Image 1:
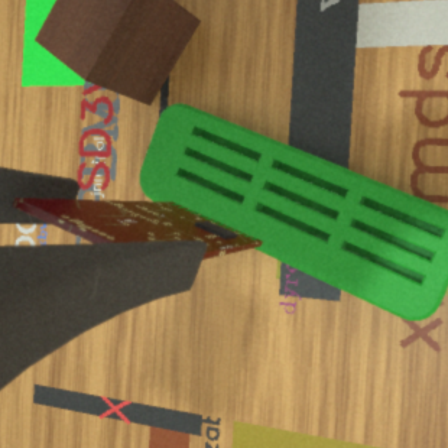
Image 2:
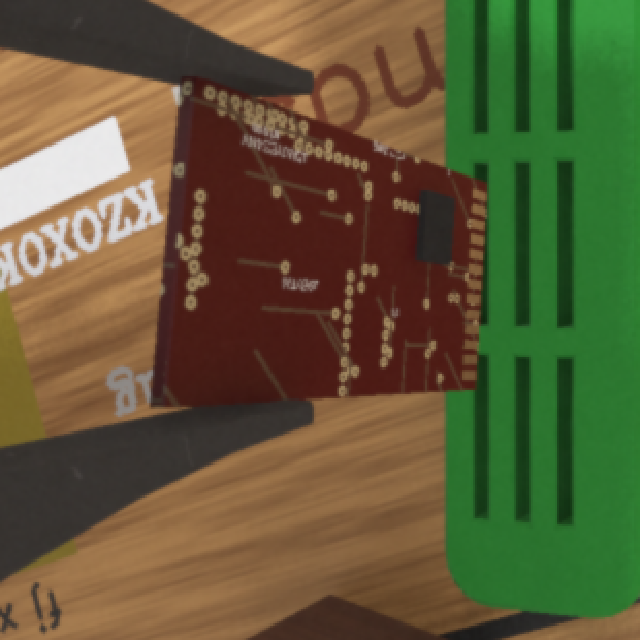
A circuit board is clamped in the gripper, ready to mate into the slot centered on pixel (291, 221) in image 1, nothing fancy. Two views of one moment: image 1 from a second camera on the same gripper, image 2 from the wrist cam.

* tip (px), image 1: (216, 223)
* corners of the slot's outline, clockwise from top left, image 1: (256, 201), (329, 234), (326, 242), (254, 209)
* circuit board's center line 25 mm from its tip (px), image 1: (167, 227)
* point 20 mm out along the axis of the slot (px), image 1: (266, 220)
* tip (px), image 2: (477, 285)
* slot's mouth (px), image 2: (563, 244)
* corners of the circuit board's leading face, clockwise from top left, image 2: (477, 183), (488, 183), (476, 389), (465, 389)
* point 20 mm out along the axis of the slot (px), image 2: (509, 243)
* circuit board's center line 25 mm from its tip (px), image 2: (364, 267)
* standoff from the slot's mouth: 37 mm
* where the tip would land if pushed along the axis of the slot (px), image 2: (584, 277)
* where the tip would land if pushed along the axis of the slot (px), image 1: (272, 225)

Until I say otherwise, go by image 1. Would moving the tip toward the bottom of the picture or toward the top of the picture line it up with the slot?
up

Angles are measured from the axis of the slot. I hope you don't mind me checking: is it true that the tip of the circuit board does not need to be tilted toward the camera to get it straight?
No

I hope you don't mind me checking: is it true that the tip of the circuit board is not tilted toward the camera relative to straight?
Yes

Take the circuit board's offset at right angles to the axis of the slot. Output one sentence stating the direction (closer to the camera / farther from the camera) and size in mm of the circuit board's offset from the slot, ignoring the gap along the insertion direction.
The circuit board is 7 mm farther from the camera.

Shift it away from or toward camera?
Toward

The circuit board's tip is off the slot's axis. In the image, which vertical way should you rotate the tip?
Down

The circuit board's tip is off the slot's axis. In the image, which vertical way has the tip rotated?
Up
